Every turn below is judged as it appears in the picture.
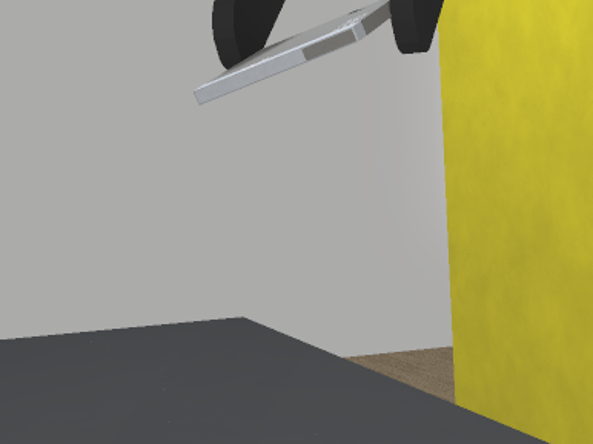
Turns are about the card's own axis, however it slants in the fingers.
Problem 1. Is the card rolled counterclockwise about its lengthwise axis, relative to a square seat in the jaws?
Yes
